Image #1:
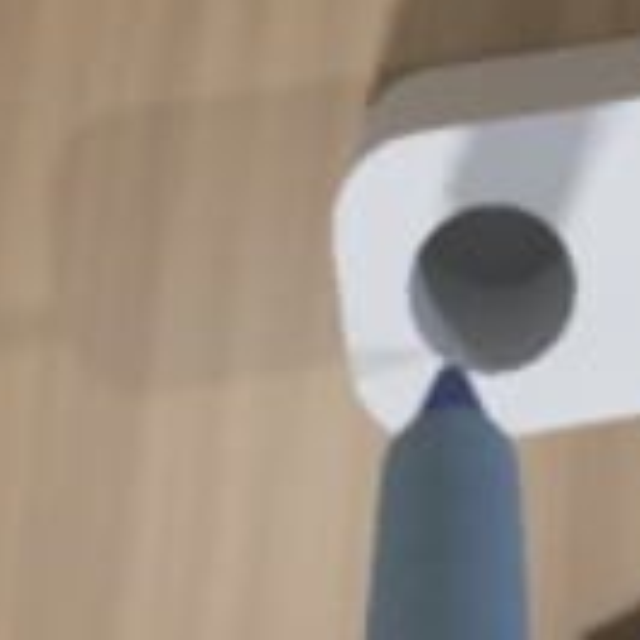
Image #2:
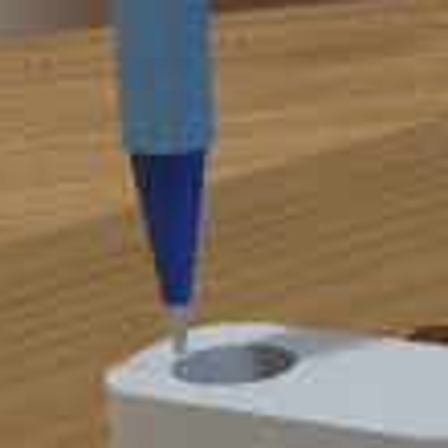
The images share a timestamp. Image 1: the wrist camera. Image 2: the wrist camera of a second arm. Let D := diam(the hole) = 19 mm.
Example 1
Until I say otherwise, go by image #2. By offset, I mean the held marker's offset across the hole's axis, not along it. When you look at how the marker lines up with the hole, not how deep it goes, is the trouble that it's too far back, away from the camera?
No
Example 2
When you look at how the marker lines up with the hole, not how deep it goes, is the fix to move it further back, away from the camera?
Yes
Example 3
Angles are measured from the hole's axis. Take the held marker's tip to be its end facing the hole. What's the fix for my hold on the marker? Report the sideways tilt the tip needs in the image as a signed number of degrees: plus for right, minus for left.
1.7°
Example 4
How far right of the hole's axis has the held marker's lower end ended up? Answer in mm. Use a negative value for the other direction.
-7.7
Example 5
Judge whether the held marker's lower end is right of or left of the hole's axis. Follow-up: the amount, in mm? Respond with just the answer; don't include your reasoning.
7.7 mm left
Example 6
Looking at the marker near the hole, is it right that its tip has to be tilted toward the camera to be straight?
Yes
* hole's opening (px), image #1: (492, 288)
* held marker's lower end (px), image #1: (451, 358)
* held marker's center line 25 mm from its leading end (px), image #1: (450, 449)
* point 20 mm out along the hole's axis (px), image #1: (487, 353)
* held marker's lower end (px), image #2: (180, 353)
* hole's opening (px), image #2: (233, 364)
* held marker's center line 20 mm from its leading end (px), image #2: (172, 222)
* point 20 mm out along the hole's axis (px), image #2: (222, 234)
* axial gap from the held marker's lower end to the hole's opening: 3.0 mm
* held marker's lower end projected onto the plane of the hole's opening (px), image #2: (182, 372)
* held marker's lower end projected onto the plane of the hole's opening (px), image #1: (453, 348)
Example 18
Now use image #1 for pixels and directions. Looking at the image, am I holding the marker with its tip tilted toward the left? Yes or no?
Yes
